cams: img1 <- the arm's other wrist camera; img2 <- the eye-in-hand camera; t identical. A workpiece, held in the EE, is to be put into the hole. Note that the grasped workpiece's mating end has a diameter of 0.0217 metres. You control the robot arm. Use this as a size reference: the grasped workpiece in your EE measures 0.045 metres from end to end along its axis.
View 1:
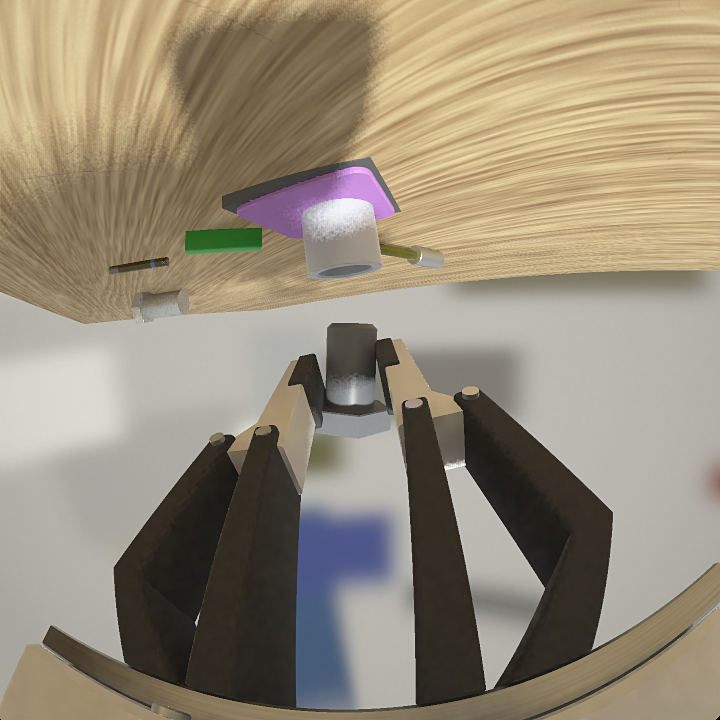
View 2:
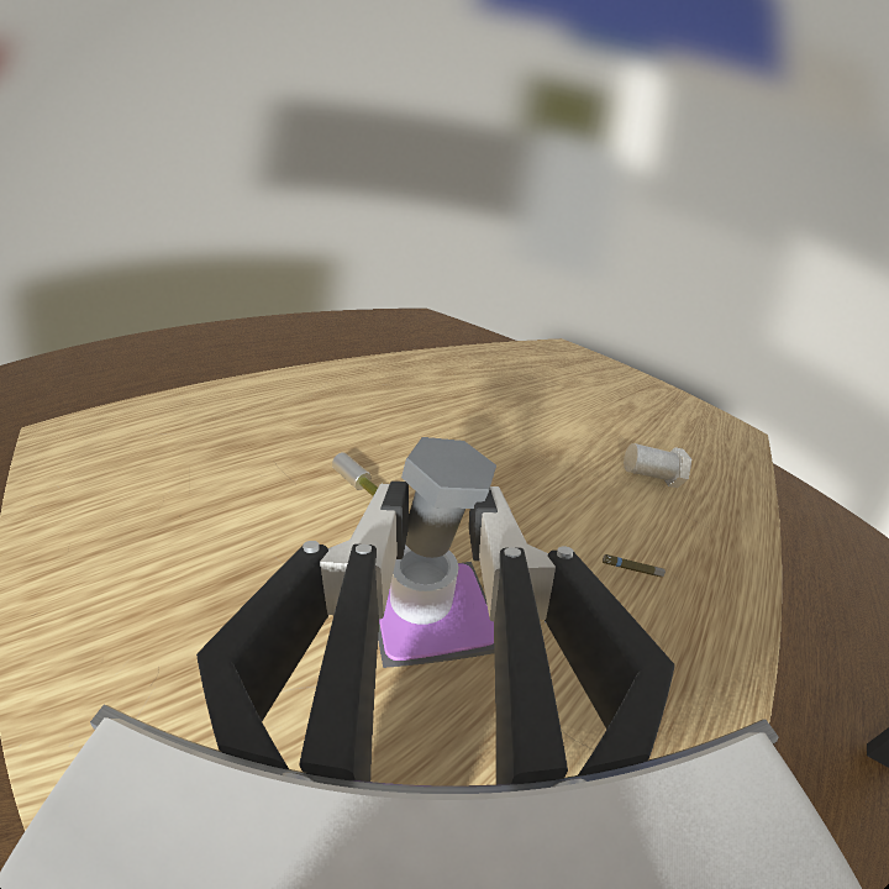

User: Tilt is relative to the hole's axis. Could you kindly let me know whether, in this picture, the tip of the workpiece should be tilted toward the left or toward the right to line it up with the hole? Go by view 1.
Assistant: The tip should be tilted toward the left.

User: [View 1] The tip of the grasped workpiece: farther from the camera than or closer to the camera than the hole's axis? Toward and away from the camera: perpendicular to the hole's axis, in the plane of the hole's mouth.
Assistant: Closer

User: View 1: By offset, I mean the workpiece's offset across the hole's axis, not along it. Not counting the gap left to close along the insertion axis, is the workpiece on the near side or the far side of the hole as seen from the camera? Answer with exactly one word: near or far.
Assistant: near
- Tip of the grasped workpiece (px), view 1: (352, 323)
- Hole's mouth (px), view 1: (345, 271)
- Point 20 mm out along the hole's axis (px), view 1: (351, 314)
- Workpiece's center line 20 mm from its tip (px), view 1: (350, 369)
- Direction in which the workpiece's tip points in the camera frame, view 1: [0.03, -1.00, -0.07]
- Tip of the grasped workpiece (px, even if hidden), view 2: (426, 542)
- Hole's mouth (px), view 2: (424, 564)
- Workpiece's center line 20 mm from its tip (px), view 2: (437, 510)
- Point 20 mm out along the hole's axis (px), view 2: (426, 536)
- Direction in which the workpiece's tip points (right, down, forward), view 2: [-0.26, 0.83, 0.50]
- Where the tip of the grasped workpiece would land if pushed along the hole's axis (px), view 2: (423, 576)
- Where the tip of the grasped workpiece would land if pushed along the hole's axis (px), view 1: (344, 268)

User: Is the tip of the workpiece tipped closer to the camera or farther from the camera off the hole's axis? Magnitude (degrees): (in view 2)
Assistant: 1° farther
